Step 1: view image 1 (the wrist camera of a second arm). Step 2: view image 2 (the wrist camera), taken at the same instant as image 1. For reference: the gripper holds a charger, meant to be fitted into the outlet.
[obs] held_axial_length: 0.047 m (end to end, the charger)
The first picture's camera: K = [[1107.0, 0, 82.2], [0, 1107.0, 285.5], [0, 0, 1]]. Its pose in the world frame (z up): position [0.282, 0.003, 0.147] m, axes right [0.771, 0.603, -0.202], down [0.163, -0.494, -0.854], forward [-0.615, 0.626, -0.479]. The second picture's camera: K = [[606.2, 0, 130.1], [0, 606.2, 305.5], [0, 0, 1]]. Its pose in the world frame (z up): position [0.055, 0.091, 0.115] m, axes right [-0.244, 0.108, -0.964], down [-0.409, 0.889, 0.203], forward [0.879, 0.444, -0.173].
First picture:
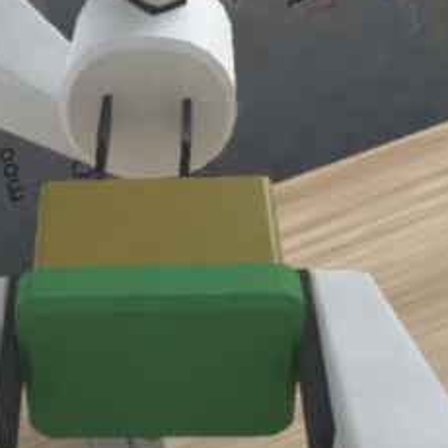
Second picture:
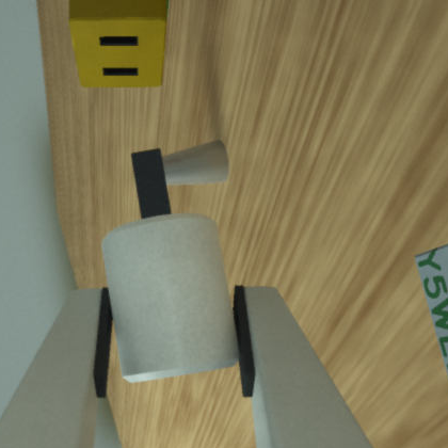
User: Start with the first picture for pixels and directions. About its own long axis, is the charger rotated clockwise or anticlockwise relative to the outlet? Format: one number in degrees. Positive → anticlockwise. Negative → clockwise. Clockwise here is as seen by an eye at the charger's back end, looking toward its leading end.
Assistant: 3

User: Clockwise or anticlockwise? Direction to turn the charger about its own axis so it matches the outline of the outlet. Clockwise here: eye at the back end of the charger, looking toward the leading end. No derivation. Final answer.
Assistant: Clockwise

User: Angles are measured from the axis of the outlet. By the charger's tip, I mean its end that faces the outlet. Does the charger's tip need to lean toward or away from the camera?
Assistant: It needs to lean away from the camera.

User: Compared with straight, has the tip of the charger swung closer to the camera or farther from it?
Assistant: closer

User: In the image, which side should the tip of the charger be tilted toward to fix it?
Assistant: Right

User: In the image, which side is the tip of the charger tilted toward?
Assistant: Left

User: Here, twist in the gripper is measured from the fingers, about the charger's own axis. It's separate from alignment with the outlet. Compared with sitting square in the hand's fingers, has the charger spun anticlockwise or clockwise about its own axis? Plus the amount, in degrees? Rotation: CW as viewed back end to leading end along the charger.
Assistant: 0°

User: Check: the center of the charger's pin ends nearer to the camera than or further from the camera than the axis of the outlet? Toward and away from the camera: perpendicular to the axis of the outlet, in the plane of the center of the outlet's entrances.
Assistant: Further

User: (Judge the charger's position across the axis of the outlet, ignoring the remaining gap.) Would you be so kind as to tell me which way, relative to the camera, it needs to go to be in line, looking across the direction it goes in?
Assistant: Toward the camera
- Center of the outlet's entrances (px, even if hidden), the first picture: (157, 240)
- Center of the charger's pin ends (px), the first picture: (142, 158)
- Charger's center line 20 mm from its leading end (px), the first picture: (147, 102)
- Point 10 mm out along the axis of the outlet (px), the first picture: (156, 192)
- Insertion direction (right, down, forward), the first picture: [-0.04, 0.68, -0.73]
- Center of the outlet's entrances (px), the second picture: (119, 57)
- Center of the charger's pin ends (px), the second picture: (146, 161)
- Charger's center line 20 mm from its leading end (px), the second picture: (161, 249)
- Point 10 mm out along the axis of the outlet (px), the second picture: (119, 98)
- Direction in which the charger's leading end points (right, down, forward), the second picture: [-0.16, -0.98, 0.10]
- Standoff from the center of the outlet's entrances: 25.8 mm
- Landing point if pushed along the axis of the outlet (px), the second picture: (145, 52)
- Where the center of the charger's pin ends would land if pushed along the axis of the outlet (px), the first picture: (143, 274)
